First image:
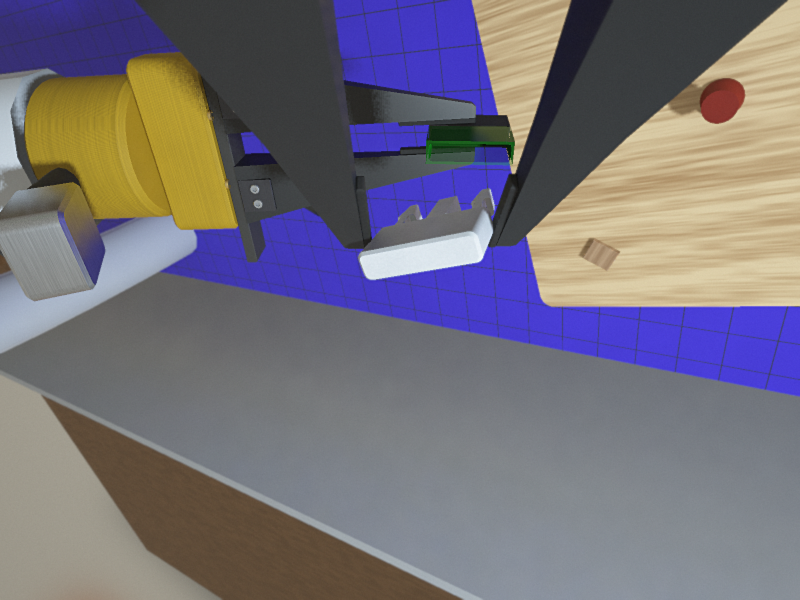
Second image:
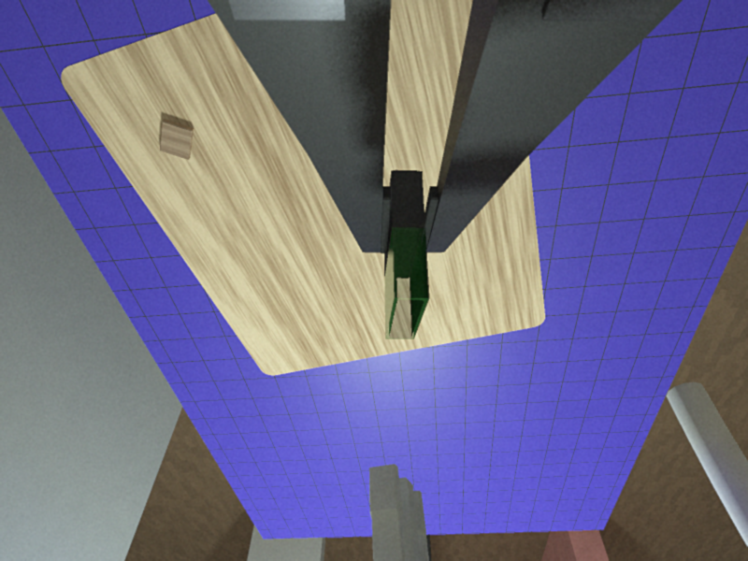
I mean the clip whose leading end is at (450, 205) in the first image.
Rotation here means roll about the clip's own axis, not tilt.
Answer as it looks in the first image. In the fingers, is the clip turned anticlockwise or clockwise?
anticlockwise
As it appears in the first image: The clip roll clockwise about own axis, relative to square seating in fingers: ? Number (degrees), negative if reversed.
-18
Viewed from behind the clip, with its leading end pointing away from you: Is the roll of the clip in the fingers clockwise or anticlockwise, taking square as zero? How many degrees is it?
18 degrees anticlockwise
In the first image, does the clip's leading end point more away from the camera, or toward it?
away
